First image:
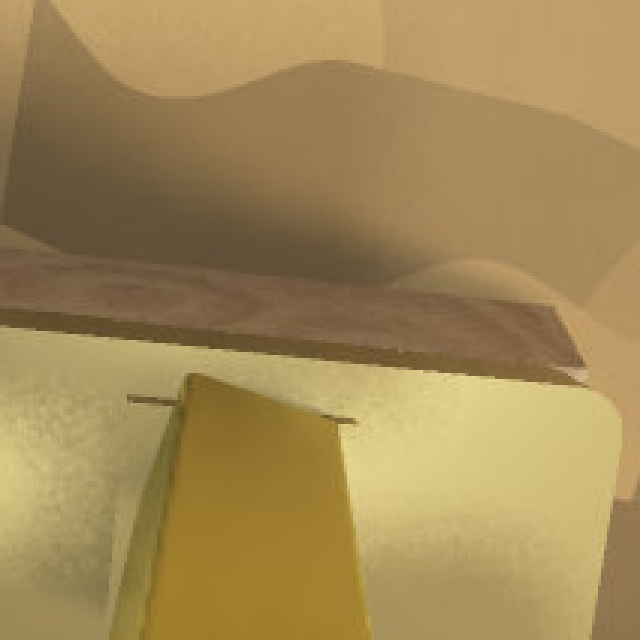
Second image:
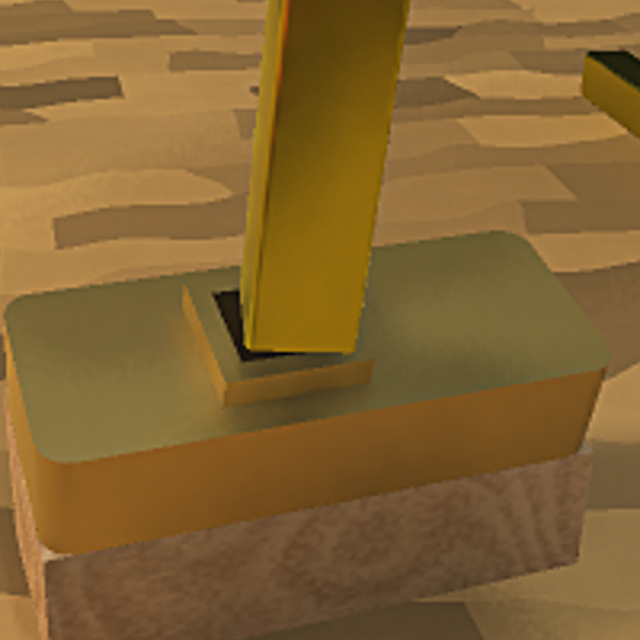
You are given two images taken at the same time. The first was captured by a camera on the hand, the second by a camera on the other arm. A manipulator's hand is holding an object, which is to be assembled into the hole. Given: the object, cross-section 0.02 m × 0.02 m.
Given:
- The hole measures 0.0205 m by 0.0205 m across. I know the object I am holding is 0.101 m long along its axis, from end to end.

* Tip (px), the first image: [237, 471]
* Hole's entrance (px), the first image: [230, 527]
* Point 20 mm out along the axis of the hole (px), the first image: [236, 561]
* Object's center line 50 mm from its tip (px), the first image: [230, 604]
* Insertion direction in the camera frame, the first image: [-0.03, -0.25, 0.97]
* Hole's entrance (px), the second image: [277, 319]
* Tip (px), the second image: [296, 319]
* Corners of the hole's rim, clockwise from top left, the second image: [211, 293], [309, 279], [344, 346], [241, 362]
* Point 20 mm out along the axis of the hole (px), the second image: [286, 237]
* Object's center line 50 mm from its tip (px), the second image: [327, 71]
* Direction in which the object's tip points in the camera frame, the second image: [-0.09, 0.85, 0.52]
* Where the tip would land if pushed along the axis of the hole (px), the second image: [292, 348]
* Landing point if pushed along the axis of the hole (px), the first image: [235, 461]
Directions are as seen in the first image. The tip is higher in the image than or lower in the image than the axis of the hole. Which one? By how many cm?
Higher, 0.85 cm
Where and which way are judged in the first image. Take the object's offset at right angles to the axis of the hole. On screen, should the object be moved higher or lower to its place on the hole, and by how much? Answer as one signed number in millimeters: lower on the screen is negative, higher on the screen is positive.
-8.5 mm
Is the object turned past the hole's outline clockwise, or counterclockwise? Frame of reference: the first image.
clockwise
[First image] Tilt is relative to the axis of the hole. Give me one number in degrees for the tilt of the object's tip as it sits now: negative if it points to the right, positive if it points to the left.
-3°
